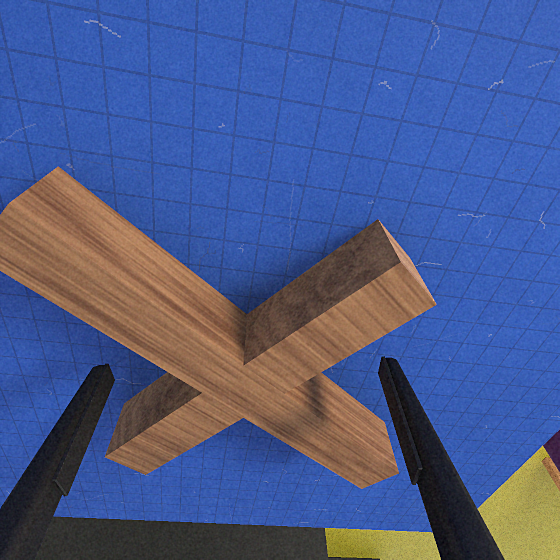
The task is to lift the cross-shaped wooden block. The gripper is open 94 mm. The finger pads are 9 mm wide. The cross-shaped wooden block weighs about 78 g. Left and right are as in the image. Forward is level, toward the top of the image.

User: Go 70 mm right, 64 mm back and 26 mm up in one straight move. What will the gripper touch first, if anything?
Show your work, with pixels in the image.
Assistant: Path of the gripper's tip: [246, 367] to [426, 521]
Height above the table: 14 mm to 40 mm
After 21 mm, a finger hits the cross-shaped wooden block at [156, 425].
Answer: The cross-shaped wooden block
